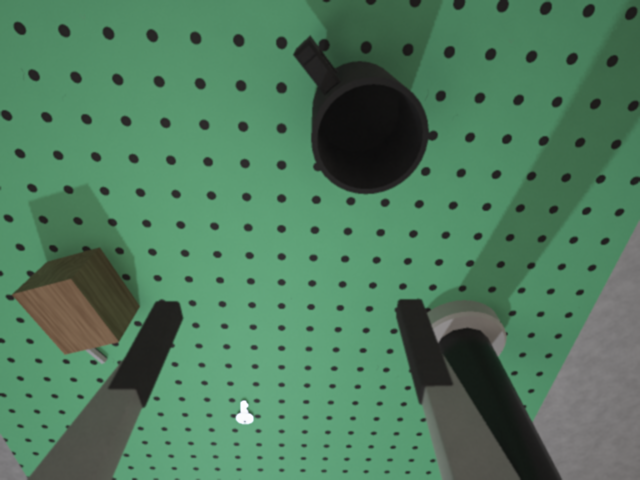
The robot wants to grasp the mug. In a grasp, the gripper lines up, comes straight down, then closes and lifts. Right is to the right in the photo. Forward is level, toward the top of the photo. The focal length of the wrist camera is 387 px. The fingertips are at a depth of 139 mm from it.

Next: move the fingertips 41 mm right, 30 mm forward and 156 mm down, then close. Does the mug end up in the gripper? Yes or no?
Yes

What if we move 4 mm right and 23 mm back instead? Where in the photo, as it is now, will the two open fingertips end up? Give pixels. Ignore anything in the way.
(203, 355) and (401, 353)

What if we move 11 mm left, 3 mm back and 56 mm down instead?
(193, 238) and (352, 237)

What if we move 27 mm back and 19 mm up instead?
(179, 406) and (398, 403)
